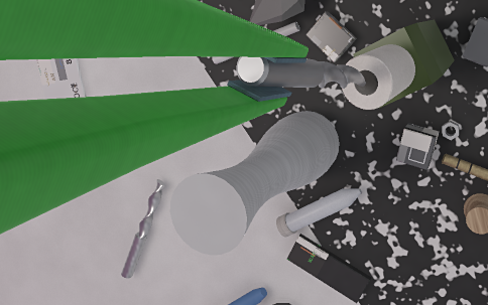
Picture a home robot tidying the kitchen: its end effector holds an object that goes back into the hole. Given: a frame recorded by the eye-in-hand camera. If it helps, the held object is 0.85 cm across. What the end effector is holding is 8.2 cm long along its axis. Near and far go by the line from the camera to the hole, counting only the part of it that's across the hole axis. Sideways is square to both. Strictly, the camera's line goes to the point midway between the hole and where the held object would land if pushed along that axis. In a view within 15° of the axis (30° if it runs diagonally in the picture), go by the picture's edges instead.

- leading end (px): [356, 78]
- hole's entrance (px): [365, 82]
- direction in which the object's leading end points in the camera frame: [0.30, 0.01, 0.96]
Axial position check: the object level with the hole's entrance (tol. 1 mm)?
yes
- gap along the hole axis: 0.6 mm
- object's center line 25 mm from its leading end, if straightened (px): [329, 91]
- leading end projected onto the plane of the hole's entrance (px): [357, 77]
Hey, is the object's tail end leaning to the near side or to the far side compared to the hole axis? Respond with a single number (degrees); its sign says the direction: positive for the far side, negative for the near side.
-10
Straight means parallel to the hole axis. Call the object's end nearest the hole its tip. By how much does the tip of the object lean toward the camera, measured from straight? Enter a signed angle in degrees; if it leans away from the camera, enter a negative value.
-10°
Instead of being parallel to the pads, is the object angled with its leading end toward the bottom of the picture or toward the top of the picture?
down
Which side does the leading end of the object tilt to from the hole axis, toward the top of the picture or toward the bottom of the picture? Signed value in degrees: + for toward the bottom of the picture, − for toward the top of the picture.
9
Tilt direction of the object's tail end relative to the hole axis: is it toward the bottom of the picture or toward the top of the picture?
up
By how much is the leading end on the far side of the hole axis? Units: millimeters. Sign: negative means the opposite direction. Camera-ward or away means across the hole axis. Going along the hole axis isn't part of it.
2.1
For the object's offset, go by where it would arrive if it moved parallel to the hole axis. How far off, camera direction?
2.1 mm too far from the camera.
